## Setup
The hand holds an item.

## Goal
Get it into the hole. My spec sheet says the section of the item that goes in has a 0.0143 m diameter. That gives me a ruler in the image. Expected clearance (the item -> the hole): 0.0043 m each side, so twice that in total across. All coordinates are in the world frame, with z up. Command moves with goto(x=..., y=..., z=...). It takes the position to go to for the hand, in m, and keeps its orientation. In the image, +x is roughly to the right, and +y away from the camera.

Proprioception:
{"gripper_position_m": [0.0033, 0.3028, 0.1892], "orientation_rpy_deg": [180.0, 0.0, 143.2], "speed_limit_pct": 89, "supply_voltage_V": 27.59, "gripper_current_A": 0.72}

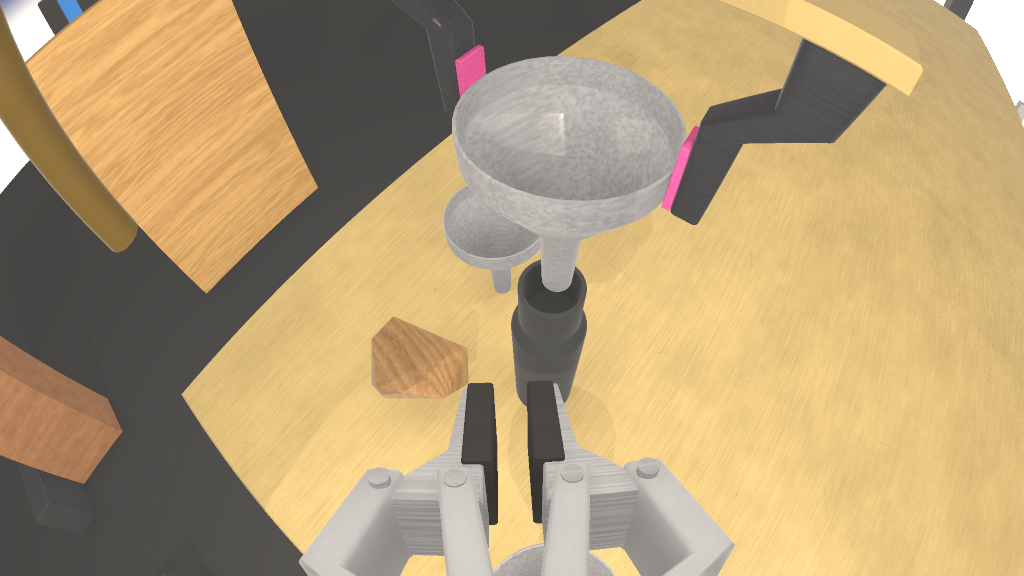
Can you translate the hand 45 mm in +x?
goto(x=0.0483, y=0.3028, z=0.1892)
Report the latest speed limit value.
89%
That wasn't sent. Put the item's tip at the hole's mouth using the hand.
goto(x=0.0014, y=0.3000, z=0.1881)
